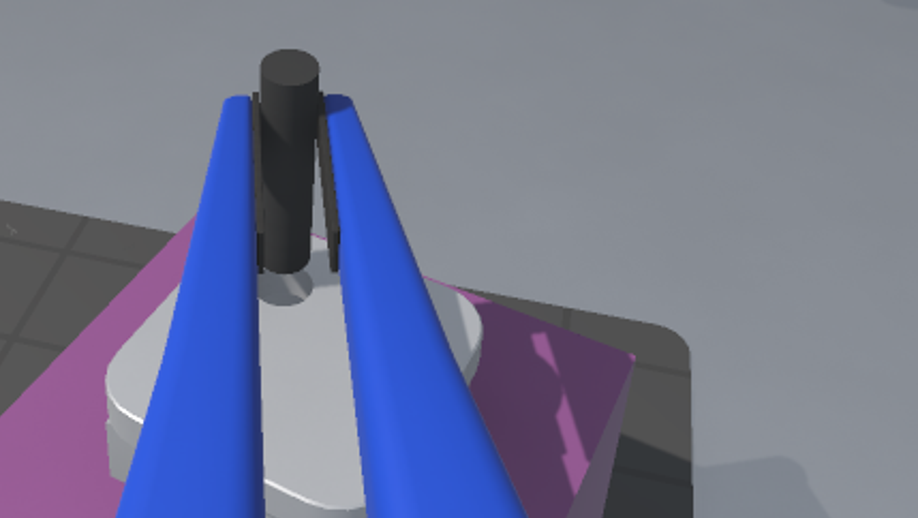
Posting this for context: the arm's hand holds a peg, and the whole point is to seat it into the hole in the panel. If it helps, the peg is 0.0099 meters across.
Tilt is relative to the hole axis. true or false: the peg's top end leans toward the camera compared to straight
true

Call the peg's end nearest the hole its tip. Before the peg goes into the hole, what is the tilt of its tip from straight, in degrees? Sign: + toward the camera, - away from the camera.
-5°

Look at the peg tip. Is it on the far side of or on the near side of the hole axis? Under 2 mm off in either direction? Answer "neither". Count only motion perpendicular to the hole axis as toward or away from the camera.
Far side

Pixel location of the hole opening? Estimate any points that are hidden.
x=283, y=284

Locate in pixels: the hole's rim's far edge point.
x=283, y=264

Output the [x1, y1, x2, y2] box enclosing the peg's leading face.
[257, 235, 310, 274]

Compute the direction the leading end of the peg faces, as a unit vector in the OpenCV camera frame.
[-0.02, 0.81, 0.58]

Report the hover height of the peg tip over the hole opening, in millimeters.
4.9 mm

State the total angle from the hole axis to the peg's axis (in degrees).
5°
